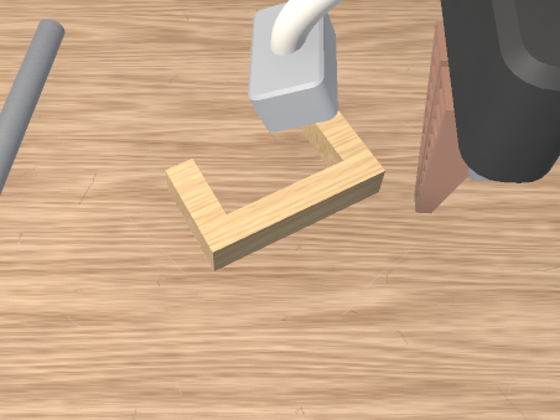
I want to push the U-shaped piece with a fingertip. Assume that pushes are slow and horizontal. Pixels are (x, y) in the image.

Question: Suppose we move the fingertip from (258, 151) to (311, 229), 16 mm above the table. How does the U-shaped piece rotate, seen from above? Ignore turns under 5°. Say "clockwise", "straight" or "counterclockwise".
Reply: straight

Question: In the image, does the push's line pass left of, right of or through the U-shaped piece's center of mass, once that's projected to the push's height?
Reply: Through it

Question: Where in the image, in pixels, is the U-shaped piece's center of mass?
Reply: (281, 191)
